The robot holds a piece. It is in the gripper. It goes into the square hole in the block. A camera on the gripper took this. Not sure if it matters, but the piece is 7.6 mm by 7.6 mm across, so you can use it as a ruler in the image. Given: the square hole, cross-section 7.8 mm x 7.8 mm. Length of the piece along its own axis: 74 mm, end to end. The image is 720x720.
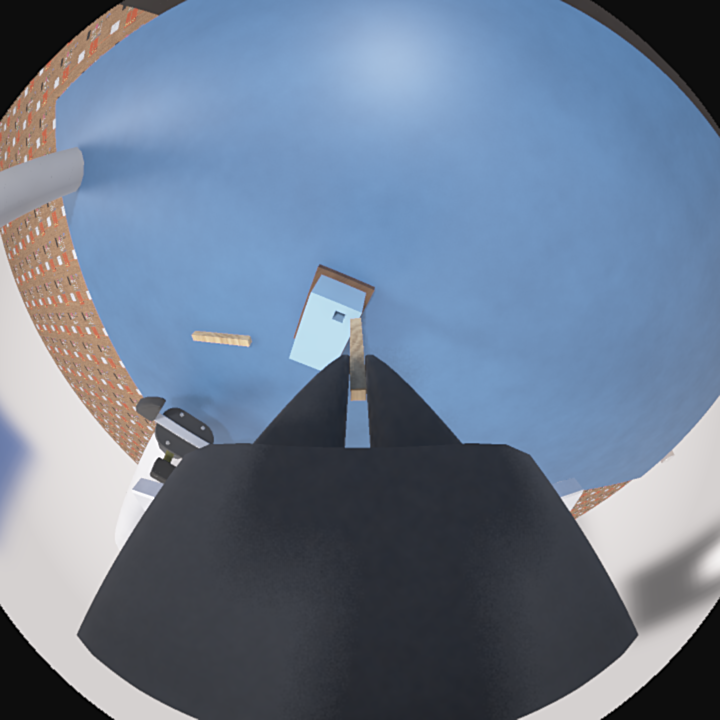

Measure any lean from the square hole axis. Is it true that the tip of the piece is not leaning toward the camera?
Yes

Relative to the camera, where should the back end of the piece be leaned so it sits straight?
Away from the camera

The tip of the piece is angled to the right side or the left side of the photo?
It is angled to the left side.

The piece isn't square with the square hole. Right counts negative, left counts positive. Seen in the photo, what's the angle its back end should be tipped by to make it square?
7°

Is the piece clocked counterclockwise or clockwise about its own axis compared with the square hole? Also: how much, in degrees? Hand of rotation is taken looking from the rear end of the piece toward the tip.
counterclockwise, 24 degrees

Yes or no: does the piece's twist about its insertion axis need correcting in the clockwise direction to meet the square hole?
Yes

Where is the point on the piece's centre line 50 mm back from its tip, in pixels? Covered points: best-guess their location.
[357, 365]

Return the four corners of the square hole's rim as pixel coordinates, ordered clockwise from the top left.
[335, 310], [346, 314], [342, 323], [331, 319]

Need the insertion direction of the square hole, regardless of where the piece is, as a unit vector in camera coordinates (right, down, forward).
[0.11, -0.65, 0.75]

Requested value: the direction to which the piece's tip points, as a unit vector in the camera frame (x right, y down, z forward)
[-0.03, -0.59, 0.81]

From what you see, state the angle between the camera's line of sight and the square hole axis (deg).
33 degrees

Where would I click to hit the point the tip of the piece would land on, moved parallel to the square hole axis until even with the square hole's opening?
[355, 321]
